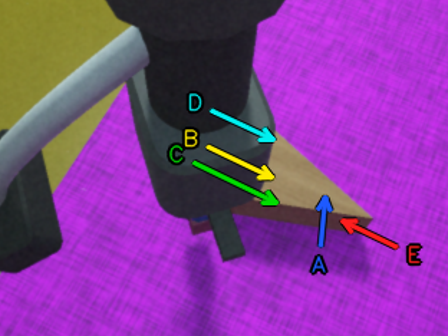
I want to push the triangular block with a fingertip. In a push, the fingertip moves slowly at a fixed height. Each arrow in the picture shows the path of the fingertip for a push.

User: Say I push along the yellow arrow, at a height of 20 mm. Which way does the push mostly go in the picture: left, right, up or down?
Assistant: right

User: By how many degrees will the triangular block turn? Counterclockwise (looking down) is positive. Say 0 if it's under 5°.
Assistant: 0
